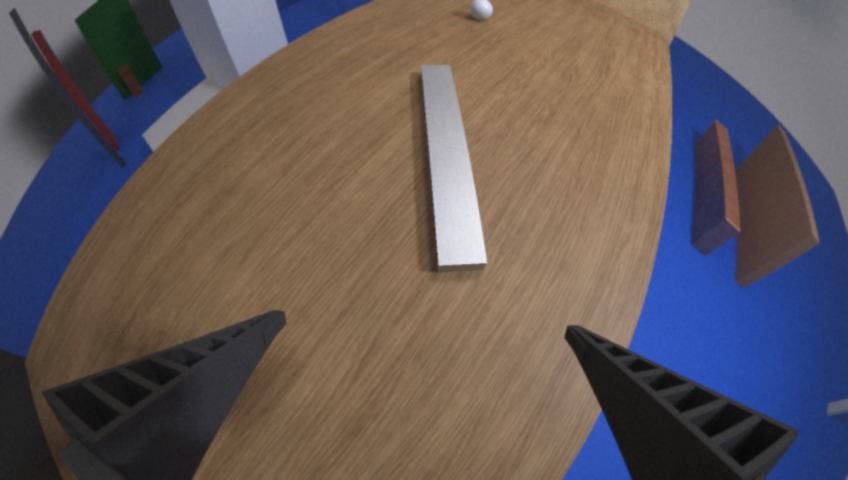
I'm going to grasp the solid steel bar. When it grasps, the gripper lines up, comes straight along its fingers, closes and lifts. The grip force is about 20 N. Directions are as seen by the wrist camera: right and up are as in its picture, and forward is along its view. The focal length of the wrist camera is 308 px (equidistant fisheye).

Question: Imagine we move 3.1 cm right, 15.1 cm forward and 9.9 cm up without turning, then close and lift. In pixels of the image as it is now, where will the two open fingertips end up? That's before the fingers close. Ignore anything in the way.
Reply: (404, 153) and (518, 160)

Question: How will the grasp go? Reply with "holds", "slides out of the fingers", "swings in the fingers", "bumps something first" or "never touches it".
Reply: never touches it
